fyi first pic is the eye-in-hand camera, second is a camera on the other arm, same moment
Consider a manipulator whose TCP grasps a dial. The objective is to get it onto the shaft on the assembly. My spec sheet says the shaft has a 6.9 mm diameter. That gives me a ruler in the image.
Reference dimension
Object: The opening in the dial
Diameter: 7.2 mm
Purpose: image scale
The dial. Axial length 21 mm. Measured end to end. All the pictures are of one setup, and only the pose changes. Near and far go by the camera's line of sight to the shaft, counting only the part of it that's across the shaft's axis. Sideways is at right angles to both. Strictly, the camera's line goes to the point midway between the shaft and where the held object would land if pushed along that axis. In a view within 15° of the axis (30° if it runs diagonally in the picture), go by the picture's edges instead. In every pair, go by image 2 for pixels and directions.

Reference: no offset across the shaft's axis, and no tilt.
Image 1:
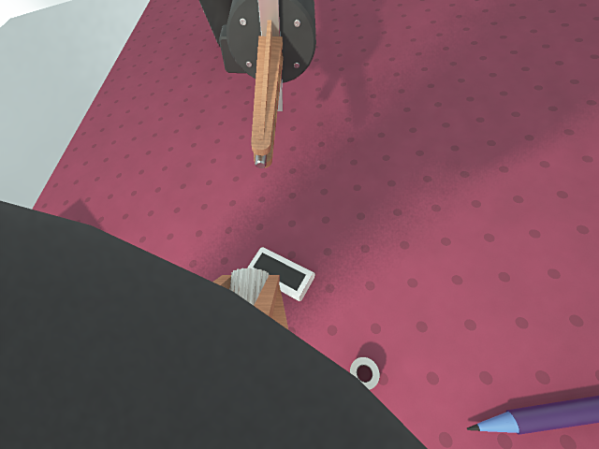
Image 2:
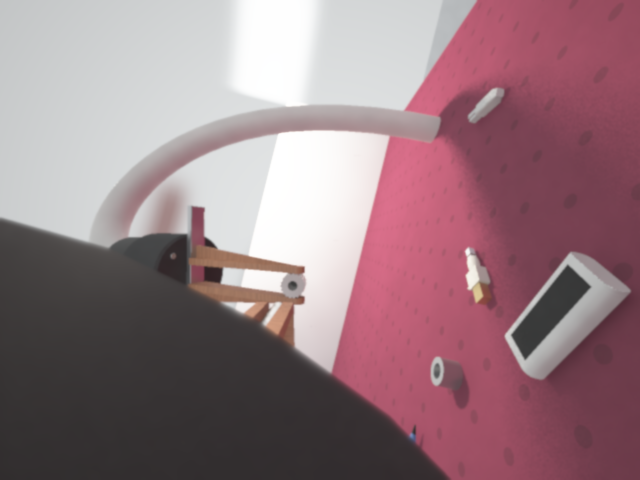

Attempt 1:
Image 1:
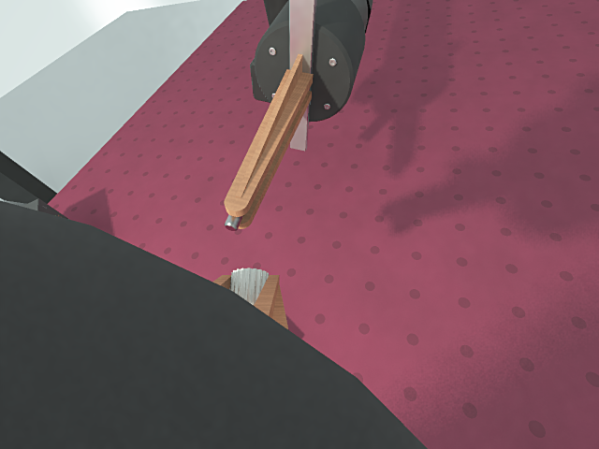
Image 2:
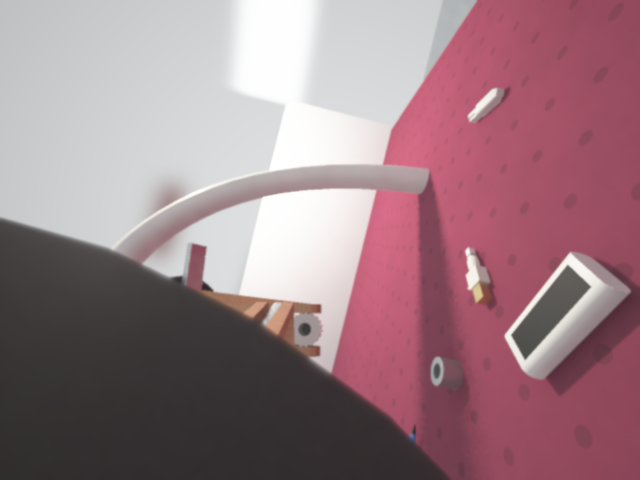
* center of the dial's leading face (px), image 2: (304, 329)
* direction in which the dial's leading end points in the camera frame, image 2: [-0.05, -0.27, -0.96]

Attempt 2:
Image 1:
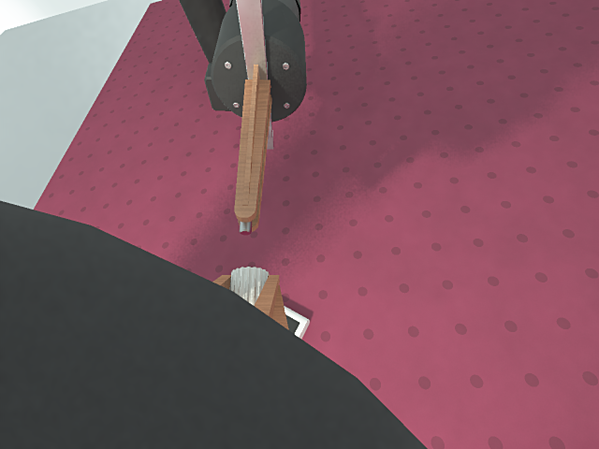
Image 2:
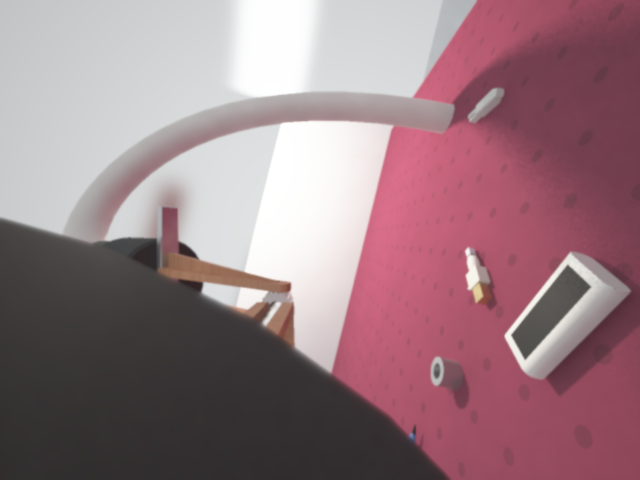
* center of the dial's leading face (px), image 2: (275, 307)
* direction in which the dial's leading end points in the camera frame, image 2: [0.02, -0.02, -1.00]

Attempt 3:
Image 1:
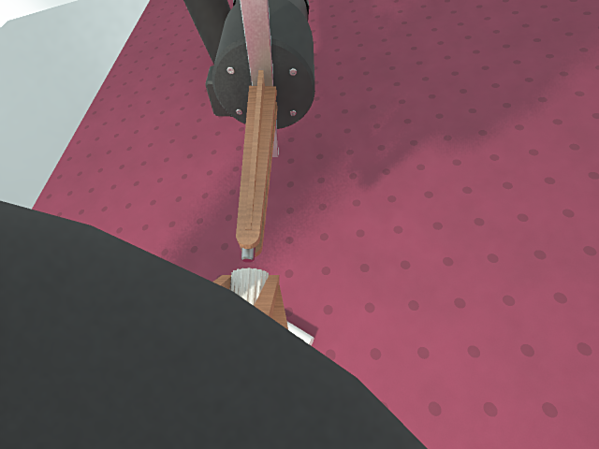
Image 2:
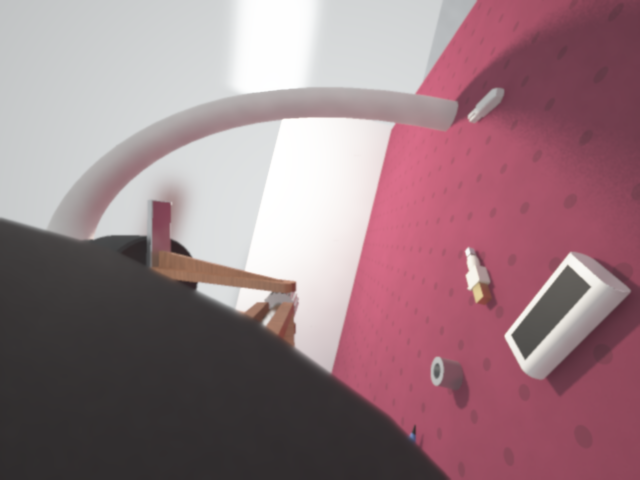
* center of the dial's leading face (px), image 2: (278, 309)
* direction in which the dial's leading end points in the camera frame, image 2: [0.00, 0.00, -1.00]

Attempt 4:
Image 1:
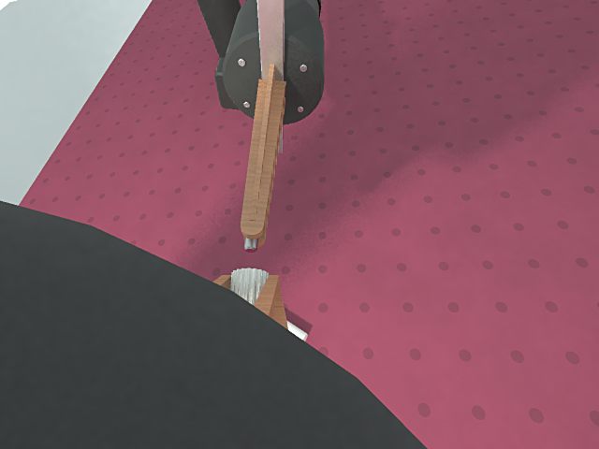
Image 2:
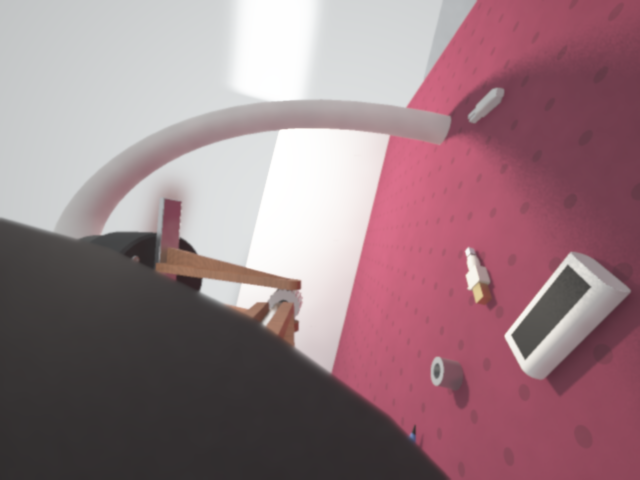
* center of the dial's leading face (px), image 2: (283, 306)
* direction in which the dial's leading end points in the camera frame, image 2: [0.00, -0.04, -1.00]

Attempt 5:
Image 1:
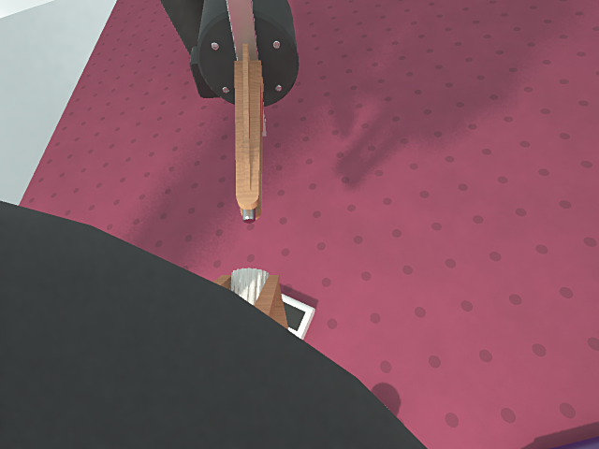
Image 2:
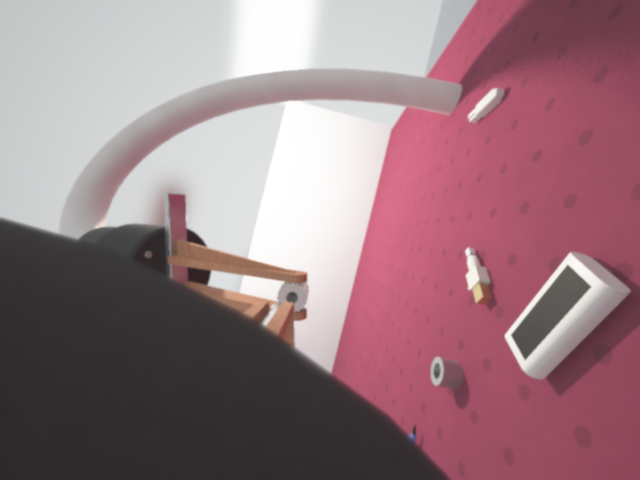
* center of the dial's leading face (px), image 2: (292, 297)
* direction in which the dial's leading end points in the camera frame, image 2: [0.01, 0.09, -1.00]
